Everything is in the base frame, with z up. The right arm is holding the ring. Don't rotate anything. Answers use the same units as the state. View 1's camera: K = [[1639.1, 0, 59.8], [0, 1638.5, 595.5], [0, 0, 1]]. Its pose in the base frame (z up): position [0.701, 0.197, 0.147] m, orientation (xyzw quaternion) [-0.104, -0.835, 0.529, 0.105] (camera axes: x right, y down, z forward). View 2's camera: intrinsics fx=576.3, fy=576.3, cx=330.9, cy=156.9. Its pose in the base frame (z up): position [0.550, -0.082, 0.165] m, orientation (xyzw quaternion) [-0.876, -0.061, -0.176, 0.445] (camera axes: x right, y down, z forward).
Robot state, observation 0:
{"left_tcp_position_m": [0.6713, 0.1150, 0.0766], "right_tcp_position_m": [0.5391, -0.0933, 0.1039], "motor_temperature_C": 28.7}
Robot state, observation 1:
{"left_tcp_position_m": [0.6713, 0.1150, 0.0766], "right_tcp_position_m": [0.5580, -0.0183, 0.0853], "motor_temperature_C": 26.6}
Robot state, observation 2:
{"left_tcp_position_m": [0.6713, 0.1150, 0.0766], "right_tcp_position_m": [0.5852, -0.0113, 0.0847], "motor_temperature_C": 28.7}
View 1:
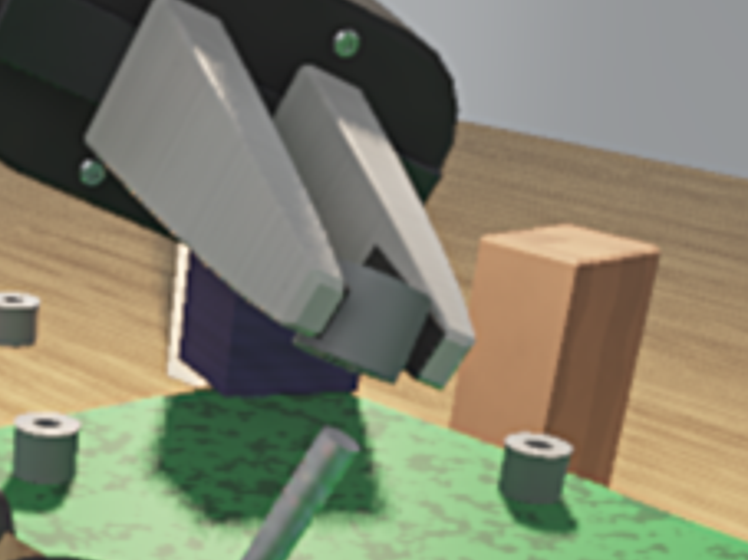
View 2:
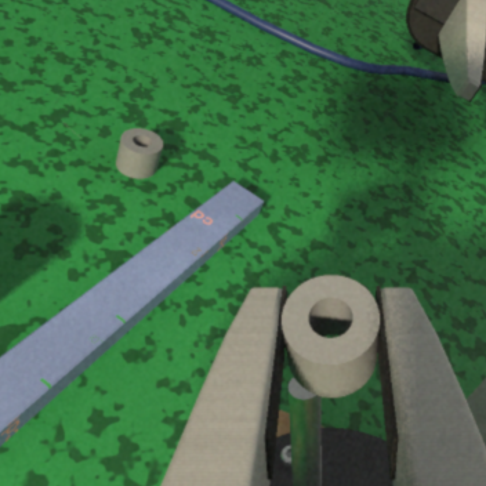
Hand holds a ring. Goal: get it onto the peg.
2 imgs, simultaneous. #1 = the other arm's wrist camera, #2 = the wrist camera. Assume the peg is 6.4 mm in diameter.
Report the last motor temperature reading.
28.7 C

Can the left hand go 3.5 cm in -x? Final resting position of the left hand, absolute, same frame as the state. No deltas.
[0.6363, 0.1150, 0.0766]
